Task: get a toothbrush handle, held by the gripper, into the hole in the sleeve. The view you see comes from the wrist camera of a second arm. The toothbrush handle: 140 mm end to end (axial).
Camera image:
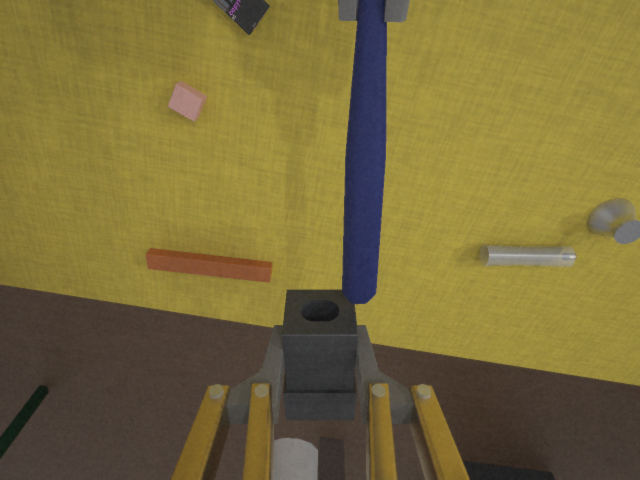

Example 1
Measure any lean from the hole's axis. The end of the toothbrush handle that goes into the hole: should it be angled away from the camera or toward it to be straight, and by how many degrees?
Away from the camera, 12°
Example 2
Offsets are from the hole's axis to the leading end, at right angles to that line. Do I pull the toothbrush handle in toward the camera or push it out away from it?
Pull it in toward the camera, 2.3 mm.
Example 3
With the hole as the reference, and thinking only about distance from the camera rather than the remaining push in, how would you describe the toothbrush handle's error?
Further from the camera than the target
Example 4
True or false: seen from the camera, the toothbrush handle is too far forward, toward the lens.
False
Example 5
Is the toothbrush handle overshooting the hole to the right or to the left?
right
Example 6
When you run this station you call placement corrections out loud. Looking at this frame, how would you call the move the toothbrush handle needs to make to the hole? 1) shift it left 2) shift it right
1
